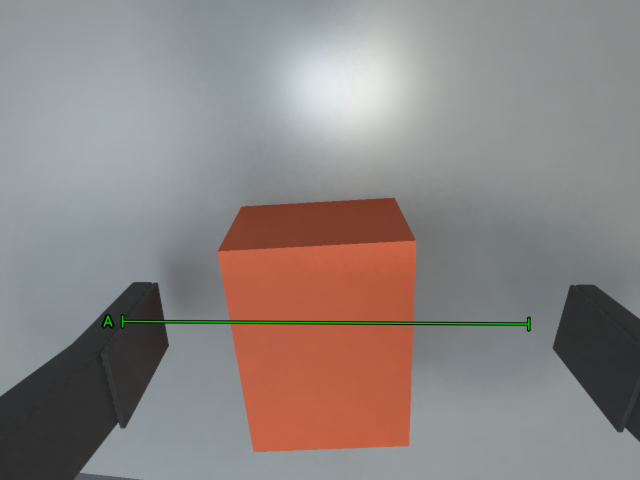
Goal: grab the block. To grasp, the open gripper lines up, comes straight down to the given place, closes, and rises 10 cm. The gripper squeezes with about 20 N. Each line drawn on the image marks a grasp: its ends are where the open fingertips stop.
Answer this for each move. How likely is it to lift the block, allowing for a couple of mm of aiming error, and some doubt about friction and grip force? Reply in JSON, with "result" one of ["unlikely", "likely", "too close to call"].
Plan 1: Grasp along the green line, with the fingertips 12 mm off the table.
{"result": "likely"}
